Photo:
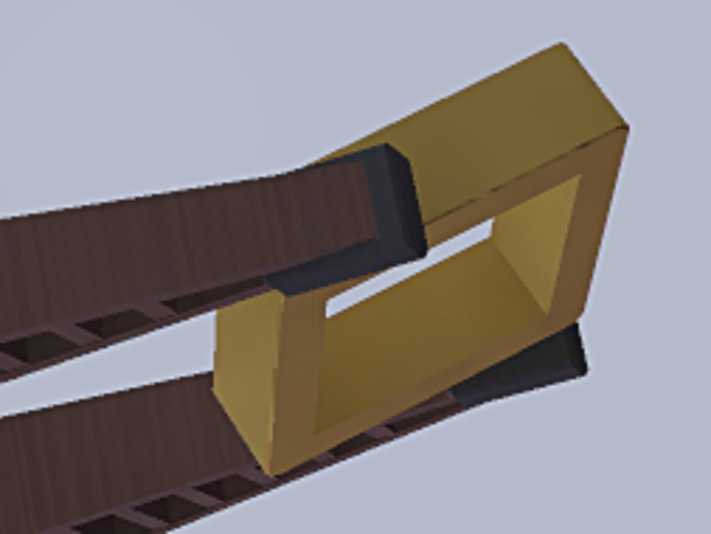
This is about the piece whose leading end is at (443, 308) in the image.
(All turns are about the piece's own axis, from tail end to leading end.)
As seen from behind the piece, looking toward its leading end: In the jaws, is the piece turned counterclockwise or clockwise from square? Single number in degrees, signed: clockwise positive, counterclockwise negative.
-27
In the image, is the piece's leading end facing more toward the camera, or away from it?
toward
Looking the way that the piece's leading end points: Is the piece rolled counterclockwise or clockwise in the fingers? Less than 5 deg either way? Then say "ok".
counterclockwise
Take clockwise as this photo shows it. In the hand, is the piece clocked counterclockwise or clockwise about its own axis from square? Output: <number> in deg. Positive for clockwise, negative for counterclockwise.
+27
